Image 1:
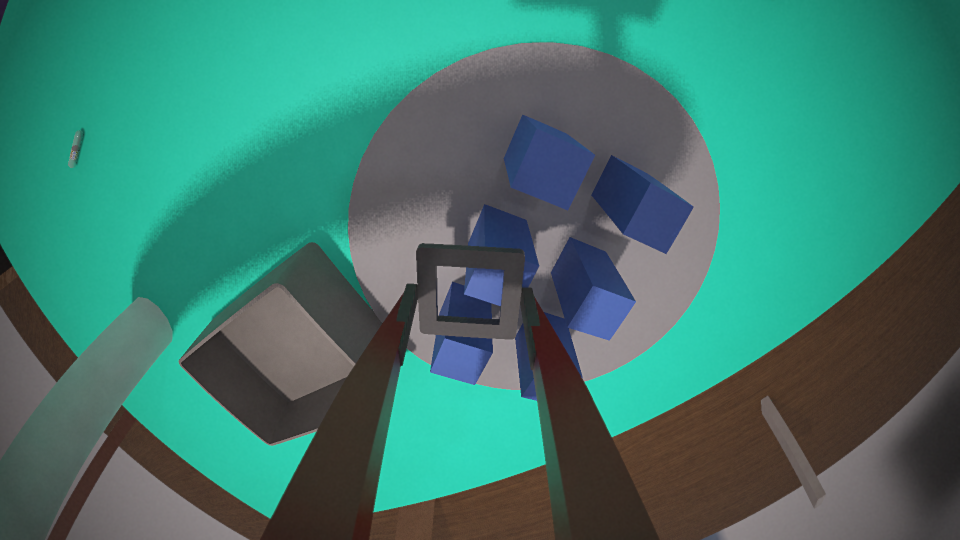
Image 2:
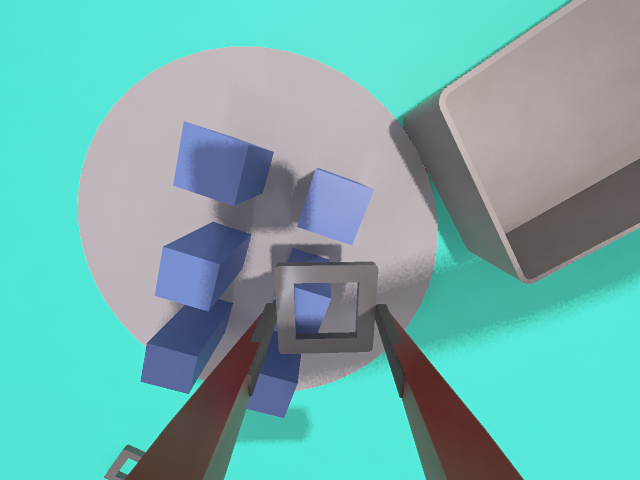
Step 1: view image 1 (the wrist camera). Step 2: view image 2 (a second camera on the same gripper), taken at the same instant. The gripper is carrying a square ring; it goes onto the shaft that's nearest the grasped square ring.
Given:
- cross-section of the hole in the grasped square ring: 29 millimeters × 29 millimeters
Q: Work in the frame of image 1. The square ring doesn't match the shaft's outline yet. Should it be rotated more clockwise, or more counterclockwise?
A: It should be rotated more clockwise.
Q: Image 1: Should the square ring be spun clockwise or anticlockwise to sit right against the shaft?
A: clockwise
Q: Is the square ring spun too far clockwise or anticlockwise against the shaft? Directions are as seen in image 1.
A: anticlockwise
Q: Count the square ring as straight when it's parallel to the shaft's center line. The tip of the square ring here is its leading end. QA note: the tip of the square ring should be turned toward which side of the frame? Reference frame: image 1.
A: Left
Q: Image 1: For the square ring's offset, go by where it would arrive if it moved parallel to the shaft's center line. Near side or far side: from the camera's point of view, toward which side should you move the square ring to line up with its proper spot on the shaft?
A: Near side
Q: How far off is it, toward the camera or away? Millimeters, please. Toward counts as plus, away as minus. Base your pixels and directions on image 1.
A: -4.2 mm
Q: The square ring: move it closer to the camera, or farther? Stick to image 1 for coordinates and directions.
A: Closer
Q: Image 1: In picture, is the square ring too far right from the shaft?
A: No
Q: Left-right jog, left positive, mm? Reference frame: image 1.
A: -14.2 mm
